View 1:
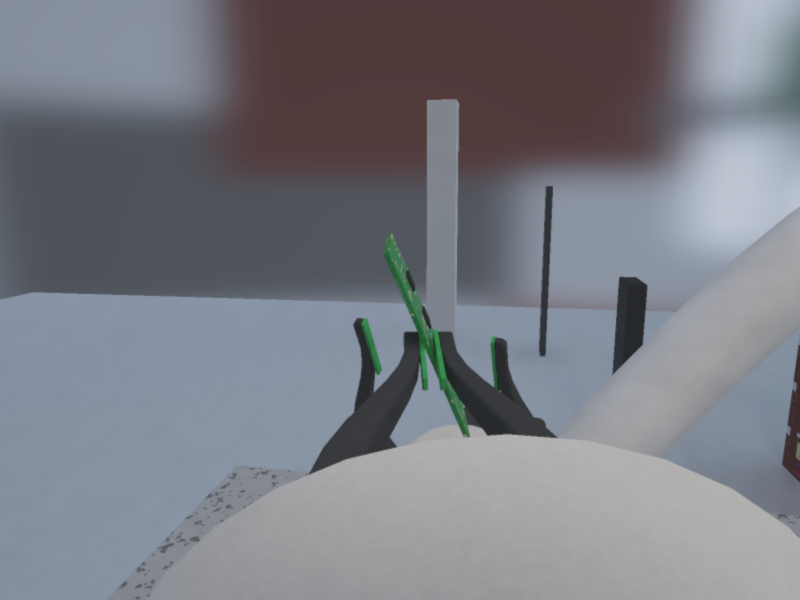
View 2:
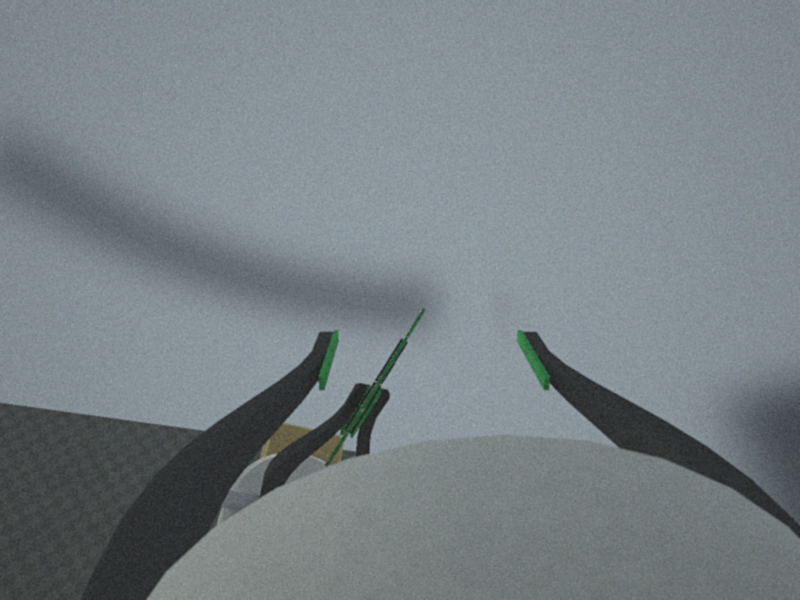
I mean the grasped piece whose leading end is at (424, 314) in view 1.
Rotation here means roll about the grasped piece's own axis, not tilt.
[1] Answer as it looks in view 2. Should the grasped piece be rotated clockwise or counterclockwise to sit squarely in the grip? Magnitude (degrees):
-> 23 degrees counterclockwise
